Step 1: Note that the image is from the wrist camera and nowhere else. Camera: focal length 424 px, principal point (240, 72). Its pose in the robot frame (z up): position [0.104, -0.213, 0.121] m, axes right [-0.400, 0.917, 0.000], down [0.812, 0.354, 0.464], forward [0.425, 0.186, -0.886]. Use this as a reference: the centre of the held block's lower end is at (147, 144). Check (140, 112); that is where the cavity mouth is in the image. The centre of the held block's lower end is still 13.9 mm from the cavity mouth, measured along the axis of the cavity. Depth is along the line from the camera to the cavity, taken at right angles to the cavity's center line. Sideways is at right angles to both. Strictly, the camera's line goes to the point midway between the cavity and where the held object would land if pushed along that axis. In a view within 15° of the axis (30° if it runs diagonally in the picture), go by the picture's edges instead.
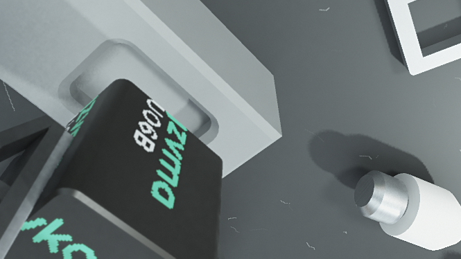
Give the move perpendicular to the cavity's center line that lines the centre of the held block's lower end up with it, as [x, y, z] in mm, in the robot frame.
[2.5, -3.8, 0.0]

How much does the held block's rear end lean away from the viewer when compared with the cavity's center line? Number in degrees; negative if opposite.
0

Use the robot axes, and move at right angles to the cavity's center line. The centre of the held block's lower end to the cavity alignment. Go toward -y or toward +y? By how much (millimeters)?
3.8 mm -y

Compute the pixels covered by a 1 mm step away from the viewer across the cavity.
3.4

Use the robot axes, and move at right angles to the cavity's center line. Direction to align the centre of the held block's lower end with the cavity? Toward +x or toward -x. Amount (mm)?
2.5 mm +x

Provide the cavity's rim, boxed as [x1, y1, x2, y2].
[60, 40, 217, 172]

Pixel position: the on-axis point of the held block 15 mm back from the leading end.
(131, 196)

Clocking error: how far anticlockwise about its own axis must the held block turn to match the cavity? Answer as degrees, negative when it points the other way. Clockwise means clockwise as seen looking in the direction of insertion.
0

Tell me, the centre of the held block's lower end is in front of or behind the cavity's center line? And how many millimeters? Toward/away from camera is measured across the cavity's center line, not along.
2.4 mm in front

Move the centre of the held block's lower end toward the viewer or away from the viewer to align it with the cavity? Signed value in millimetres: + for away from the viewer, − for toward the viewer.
2.4

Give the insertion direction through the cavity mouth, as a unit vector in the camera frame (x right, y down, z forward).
[0.00, -0.46, 0.89]

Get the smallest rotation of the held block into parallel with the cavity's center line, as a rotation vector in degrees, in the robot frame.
[0, 0, 0]

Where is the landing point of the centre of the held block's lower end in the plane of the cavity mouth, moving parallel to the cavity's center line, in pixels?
(158, 109)
